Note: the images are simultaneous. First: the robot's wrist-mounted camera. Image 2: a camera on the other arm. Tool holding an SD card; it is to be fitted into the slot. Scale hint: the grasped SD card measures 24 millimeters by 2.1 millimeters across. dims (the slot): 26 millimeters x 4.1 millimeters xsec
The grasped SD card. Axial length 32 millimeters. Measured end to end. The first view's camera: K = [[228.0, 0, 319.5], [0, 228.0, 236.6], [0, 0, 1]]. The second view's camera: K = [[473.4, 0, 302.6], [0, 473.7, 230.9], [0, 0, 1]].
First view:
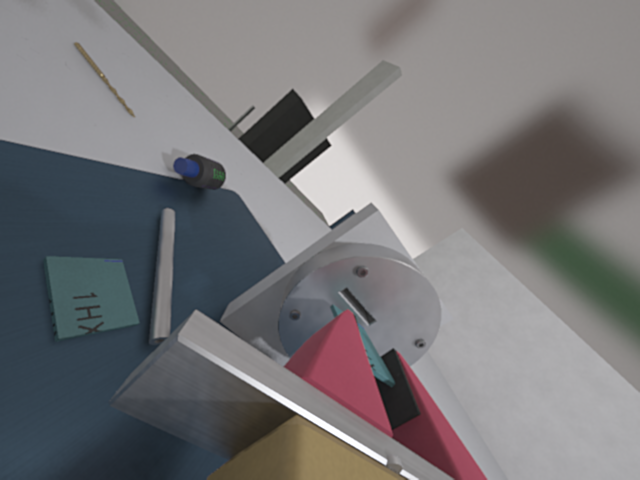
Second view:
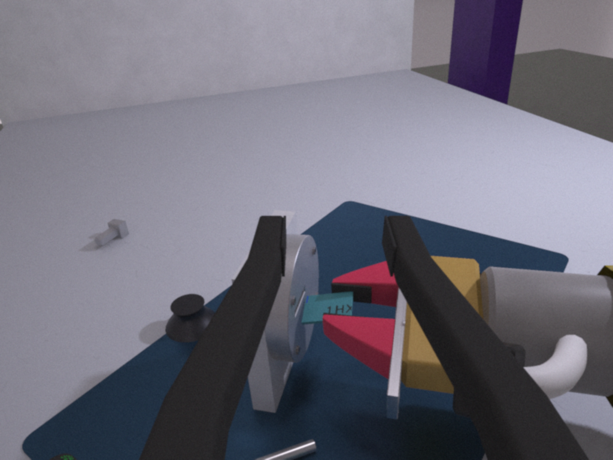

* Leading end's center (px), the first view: (347, 317)
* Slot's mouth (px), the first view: (358, 307)
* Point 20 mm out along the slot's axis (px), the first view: (366, 338)
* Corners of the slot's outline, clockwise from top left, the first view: (339, 292), (346, 288), (375, 321), (368, 325)
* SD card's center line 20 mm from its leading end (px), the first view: (362, 348)
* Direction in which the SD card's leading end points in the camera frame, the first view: [-0.22, -0.32, 0.92]
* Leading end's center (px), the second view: (304, 309)
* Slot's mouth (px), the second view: (300, 300)
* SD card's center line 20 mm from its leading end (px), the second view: (333, 307)
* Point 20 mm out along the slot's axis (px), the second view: (330, 304)
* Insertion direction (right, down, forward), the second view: [-0.97, -0.07, 0.24]
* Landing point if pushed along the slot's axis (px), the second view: (300, 309)
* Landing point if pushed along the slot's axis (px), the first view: (346, 314)

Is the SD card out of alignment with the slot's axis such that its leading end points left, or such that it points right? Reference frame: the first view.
Left

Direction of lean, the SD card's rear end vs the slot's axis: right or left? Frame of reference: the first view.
Right

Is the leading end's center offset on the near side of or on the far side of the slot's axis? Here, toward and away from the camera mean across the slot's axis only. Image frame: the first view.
Far side

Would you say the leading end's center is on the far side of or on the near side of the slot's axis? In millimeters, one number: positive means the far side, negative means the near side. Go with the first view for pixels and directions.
+2.8

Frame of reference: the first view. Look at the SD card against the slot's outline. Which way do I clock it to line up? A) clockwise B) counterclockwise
A

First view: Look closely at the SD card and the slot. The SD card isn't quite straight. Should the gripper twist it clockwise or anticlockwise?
clockwise

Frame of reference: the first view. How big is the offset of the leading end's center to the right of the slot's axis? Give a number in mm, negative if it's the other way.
-6.5

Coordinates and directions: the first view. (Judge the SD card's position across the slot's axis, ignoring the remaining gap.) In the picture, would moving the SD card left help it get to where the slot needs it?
No

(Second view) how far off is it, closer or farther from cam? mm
farther, 4.5 mm

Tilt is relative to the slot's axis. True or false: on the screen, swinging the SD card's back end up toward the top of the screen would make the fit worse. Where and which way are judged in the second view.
True

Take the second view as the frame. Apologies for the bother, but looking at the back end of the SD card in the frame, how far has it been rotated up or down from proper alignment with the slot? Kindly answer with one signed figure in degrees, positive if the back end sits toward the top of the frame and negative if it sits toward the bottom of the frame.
+11°
